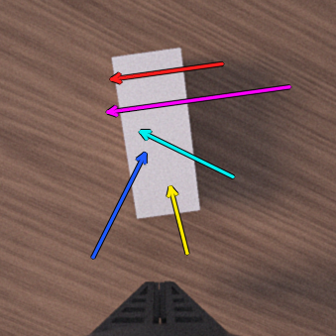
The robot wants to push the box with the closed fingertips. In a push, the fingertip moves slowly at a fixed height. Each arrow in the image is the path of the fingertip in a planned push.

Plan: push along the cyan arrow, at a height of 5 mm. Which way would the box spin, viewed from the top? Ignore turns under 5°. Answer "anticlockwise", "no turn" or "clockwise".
clockwise
